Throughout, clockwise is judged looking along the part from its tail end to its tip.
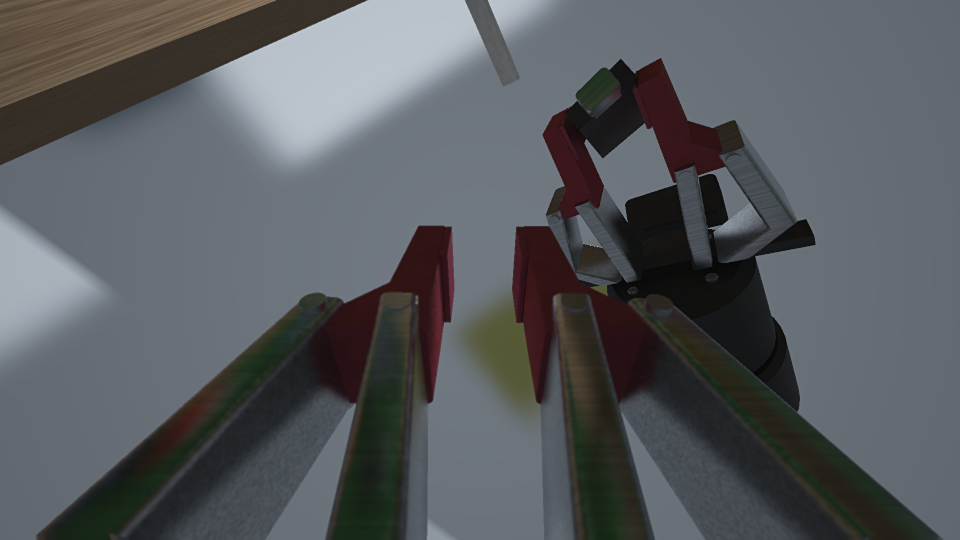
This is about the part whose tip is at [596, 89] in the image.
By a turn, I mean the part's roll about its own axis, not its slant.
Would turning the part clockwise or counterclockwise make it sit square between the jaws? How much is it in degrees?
Counterclockwise, 22°
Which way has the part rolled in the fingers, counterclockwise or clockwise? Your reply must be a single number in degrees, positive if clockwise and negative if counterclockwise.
22
